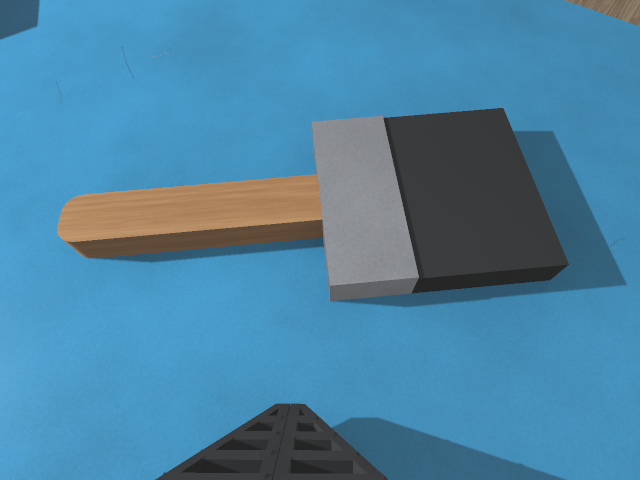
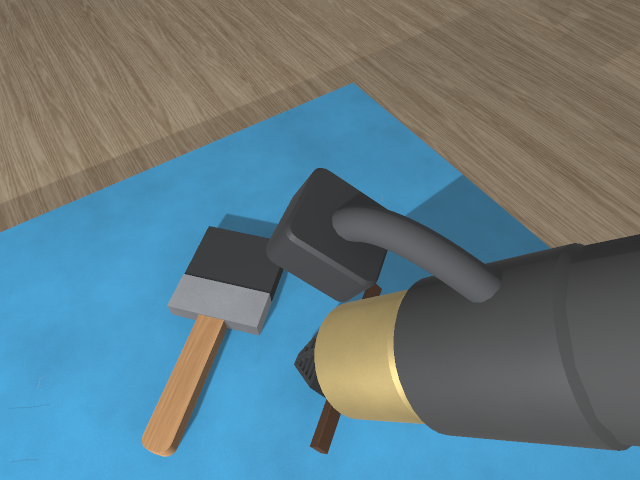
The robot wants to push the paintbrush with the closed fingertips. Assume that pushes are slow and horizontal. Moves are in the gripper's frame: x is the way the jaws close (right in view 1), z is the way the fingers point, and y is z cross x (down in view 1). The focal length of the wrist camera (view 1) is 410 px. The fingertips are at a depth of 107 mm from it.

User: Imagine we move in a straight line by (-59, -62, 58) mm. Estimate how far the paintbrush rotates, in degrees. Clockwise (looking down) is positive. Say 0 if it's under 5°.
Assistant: 20

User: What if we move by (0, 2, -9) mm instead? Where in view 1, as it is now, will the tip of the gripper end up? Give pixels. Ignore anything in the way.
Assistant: (287, 450)
